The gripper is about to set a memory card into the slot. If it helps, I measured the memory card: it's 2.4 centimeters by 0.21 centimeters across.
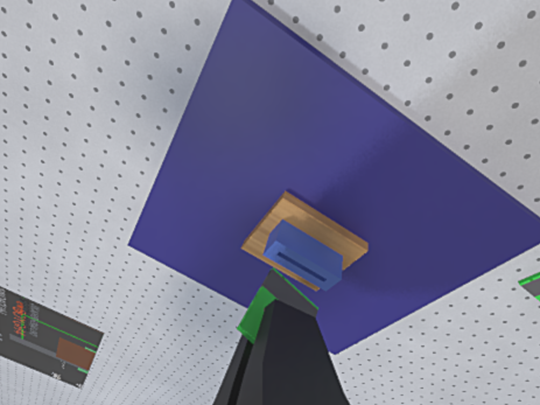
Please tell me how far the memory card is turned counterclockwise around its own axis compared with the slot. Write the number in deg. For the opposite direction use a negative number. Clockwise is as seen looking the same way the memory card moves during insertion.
-5
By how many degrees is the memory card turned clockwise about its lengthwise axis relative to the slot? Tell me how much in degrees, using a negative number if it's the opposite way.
5
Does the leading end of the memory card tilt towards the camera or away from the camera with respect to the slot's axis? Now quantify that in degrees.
away, 12°
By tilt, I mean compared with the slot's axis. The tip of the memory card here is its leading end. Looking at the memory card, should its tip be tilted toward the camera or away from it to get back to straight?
toward
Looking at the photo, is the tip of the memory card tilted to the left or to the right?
To the right.
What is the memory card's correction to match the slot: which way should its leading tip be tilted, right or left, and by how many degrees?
Left, 8 degrees
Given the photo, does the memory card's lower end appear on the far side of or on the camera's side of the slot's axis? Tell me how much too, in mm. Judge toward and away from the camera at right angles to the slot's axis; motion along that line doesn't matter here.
camera's side, 0.7 mm
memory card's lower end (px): (294, 288)
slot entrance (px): (302, 267)
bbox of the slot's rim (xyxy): [276, 251, 327, 282]
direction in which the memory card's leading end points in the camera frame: [0.29, -0.40, 0.87]
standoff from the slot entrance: 12.3 mm
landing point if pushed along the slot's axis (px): (299, 265)
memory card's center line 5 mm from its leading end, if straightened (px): (292, 299)
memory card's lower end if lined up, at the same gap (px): (297, 290)
